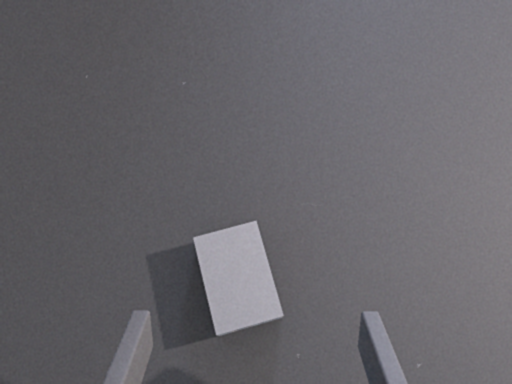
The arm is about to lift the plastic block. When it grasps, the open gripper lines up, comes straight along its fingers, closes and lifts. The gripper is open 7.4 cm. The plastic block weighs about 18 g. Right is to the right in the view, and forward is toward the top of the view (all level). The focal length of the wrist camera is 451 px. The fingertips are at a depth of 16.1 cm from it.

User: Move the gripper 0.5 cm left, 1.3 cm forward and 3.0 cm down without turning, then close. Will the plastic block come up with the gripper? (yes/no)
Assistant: yes

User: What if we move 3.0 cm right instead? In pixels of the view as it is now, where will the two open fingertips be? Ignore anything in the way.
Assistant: [236, 329] and [443, 330]

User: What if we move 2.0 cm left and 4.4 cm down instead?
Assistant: [128, 331] and [293, 332]

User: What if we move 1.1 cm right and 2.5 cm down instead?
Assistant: [191, 330] and [371, 331]

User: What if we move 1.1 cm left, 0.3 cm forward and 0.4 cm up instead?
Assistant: [118, 317] and [330, 318]

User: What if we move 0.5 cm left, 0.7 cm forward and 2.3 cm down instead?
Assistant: [152, 313] and [332, 313]

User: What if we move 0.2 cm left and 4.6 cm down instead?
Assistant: [169, 332] and [332, 332]
